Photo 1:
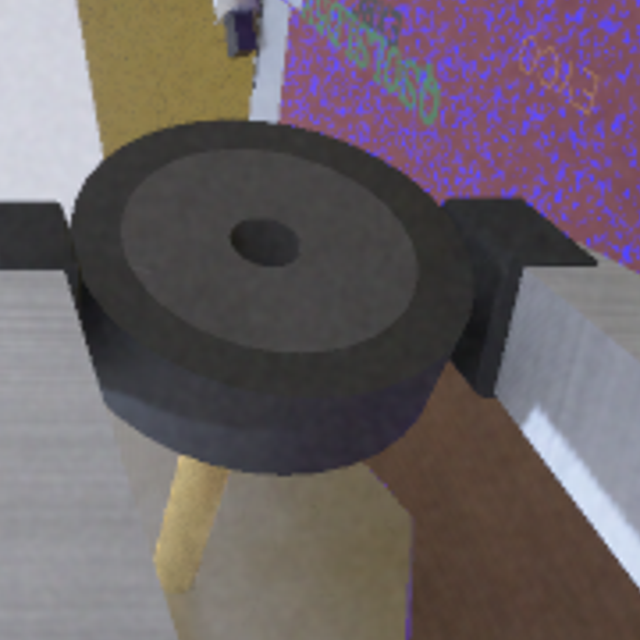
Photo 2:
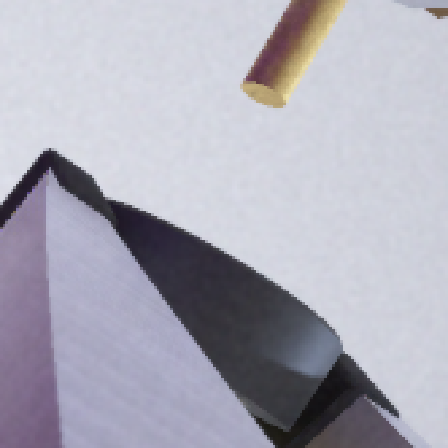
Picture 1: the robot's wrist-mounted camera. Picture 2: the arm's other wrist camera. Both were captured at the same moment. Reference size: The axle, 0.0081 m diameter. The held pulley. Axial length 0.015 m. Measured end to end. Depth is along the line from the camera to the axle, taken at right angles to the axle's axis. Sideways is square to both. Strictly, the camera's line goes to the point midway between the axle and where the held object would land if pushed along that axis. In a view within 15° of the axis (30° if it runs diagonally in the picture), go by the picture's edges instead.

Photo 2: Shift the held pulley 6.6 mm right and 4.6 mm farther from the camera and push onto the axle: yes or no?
No. That move goes the wrong way. Swing the held pulley's back end 2° right, pivoting on its leading end. Shift the held pulley 6.6 mm left and 4.6 mm farther from the camera. Then slide it straight on.
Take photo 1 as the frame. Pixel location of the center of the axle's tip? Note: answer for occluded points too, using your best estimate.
(218, 416)
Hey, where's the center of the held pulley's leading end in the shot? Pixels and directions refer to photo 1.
(241, 326)
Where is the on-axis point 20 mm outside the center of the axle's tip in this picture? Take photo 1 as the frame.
(242, 336)
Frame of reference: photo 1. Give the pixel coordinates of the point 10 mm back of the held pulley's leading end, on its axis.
(256, 273)
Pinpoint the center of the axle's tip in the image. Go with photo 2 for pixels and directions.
(263, 95)
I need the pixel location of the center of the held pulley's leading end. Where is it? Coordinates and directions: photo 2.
(206, 270)
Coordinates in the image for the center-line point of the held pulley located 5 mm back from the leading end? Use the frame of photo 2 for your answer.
(189, 295)
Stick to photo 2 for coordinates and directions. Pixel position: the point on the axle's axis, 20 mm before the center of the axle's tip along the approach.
(203, 195)
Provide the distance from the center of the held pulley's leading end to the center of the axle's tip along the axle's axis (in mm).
31.9
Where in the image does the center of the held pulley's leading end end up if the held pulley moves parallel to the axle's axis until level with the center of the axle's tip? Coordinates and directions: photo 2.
(306, 102)
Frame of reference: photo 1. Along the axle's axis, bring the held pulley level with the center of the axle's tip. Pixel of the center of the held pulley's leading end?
(203, 457)
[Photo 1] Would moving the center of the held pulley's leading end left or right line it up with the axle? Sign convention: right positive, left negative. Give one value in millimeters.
0.5
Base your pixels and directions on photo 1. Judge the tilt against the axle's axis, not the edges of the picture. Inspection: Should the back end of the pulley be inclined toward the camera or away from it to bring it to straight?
The back end should be inclined 3° toward the camera.
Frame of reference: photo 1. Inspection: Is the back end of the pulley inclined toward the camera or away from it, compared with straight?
The back end is inclined 3° away from the camera.
